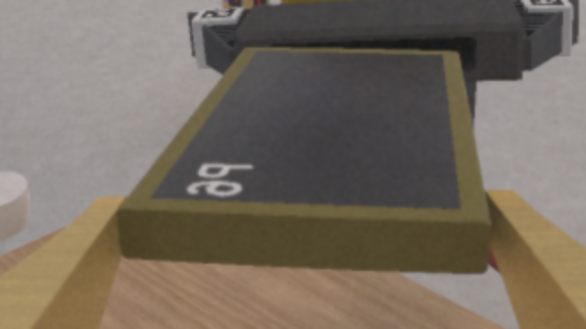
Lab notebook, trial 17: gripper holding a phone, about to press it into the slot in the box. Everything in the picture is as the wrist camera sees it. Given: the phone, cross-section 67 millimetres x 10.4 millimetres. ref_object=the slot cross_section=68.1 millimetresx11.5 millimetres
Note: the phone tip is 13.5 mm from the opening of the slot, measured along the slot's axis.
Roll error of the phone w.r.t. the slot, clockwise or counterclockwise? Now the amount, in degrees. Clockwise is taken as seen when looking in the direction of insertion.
3 degrees clockwise

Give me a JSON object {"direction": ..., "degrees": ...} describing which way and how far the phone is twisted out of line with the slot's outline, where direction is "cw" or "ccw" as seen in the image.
{"direction": "cw", "degrees": 3}

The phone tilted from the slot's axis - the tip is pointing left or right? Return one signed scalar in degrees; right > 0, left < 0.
1

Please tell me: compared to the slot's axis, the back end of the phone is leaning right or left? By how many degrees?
1 degree left

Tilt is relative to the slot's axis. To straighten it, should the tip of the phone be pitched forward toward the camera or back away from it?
The tip should be pitched forward toward the camera.

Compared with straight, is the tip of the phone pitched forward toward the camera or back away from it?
The tip is pitched back away from the camera.

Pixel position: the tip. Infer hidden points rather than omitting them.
x=350, y=65

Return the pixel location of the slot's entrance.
x=372, y=57

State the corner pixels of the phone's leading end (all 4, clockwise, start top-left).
x=243, y=47, x=459, y=51, x=457, y=84, x=244, y=79

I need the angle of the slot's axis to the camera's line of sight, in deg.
17

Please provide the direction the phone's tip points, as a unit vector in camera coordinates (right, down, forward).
[0.11, -0.35, 0.93]

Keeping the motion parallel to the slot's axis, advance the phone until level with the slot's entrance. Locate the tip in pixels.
x=352, y=52

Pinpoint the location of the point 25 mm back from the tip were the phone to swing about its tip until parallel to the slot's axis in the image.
x=345, y=91
